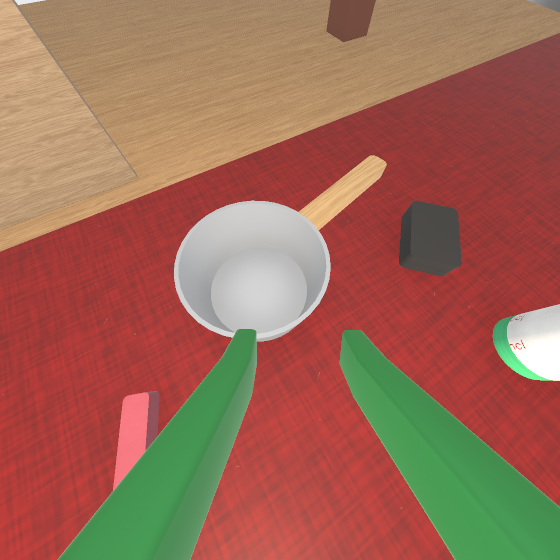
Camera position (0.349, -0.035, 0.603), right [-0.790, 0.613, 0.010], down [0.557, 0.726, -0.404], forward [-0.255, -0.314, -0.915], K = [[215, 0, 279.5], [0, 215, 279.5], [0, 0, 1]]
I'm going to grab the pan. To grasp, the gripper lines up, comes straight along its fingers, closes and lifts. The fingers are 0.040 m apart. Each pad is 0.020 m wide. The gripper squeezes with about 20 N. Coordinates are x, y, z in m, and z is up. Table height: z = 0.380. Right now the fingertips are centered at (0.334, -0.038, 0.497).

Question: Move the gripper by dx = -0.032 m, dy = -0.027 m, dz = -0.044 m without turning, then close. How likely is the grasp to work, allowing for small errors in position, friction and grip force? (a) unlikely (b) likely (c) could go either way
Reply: a

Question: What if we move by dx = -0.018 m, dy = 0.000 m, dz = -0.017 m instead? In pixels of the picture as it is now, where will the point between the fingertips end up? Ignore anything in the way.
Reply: (320, 331)

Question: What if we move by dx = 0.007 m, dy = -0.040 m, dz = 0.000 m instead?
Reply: (239, 294)
